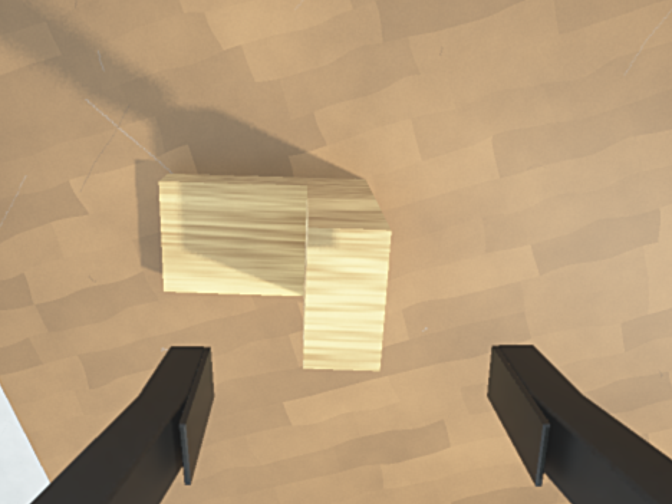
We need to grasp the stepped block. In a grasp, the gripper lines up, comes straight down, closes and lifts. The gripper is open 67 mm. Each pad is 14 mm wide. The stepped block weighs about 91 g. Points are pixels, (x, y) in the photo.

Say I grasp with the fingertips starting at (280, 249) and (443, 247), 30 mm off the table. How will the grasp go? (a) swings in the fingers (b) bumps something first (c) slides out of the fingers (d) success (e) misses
d
